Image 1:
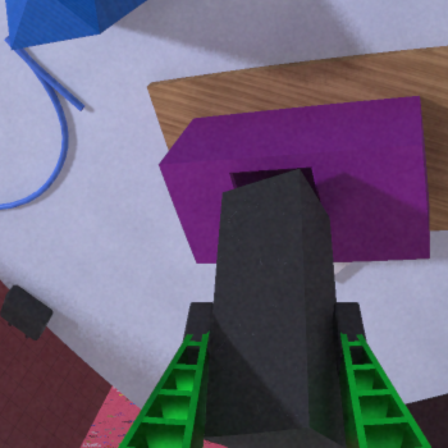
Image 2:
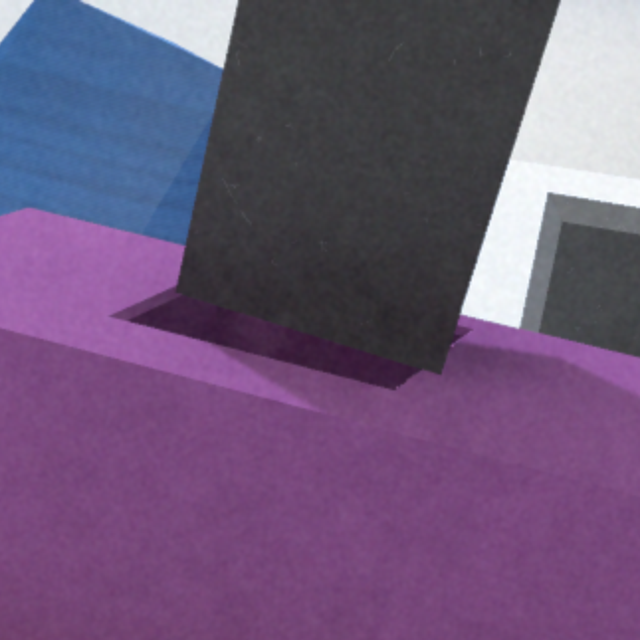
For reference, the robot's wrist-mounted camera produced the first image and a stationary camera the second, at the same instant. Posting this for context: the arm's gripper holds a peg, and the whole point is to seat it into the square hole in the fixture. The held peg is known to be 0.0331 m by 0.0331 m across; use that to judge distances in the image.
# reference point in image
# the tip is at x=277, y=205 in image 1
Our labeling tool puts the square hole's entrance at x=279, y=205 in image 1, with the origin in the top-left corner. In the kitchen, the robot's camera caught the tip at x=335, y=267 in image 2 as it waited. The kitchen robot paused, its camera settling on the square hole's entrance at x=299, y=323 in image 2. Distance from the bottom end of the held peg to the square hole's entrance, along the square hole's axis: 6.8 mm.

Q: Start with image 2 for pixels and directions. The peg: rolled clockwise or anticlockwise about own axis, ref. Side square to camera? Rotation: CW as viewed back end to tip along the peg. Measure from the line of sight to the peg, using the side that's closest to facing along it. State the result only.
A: clockwise
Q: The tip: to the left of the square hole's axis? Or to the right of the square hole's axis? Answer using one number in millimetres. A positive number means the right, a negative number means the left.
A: 3.2
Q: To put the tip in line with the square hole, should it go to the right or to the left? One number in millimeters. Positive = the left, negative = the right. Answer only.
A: 3.2
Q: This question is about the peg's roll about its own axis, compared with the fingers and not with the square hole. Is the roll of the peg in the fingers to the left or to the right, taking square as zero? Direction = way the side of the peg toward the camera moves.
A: right
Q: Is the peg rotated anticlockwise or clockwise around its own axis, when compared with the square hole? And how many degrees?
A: anticlockwise, 10°
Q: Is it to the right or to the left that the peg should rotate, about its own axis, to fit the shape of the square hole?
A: left
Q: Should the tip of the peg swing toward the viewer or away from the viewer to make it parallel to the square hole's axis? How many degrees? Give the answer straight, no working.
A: toward, 18°
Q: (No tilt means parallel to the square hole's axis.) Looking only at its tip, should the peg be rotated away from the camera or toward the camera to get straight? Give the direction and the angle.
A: Toward the camera, 18°
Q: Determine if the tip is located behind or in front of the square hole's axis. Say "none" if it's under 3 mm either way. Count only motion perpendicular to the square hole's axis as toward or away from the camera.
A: behind
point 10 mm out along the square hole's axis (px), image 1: x=274, y=220
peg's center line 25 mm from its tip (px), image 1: x=277, y=256
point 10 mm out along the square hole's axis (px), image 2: x=312, y=245
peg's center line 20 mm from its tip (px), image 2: x=373, y=127
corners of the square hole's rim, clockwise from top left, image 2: x=118, y=316, x=223, y=269, x=464, y=328, x=389, y=386
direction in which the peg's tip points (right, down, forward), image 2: [-0.22, 0.77, 0.60]
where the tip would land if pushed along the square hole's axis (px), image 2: x=326, y=319
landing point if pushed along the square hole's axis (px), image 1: x=281, y=196
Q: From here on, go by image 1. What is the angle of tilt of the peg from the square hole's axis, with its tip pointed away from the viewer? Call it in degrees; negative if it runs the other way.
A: -10
